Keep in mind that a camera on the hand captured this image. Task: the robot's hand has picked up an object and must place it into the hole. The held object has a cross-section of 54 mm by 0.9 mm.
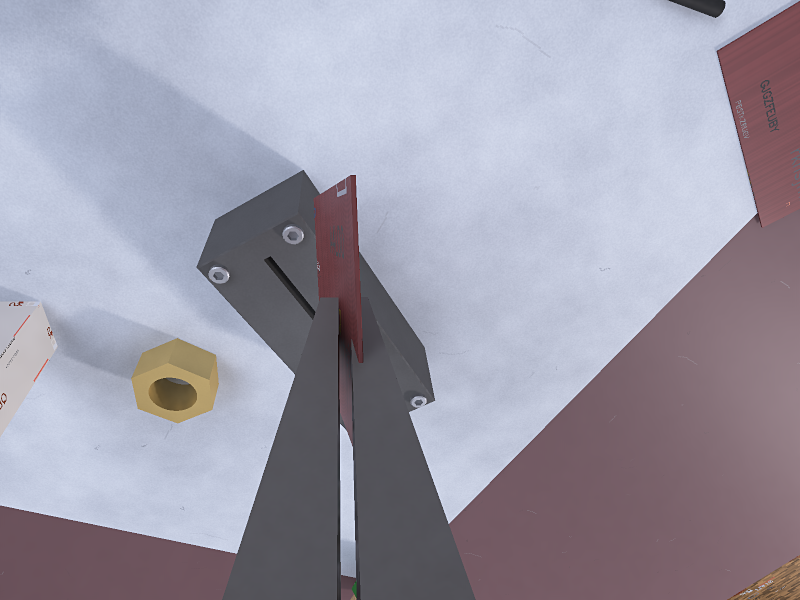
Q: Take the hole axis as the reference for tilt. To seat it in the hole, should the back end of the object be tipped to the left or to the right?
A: left
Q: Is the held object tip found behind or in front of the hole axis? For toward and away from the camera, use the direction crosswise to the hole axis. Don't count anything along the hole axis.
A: In front
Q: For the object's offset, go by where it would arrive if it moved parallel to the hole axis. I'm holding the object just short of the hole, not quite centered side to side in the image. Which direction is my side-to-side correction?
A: Leftward.
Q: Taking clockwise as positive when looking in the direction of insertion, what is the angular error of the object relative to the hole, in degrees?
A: 31°
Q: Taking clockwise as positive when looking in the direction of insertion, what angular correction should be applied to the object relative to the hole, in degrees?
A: -31°
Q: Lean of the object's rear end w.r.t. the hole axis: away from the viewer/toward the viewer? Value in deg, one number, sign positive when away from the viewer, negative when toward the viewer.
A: -28
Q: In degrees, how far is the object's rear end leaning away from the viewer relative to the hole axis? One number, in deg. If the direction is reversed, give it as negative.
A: -28
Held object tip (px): (319, 282)
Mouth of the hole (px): (312, 314)
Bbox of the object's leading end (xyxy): [313, 202, 324, 359]
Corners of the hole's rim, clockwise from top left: (263, 259), (270, 256), (355, 361), (349, 364)
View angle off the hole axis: 37°
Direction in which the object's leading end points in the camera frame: [-0.23, -0.13, 0.96]
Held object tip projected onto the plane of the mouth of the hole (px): (320, 262)
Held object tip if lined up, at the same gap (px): (311, 335)
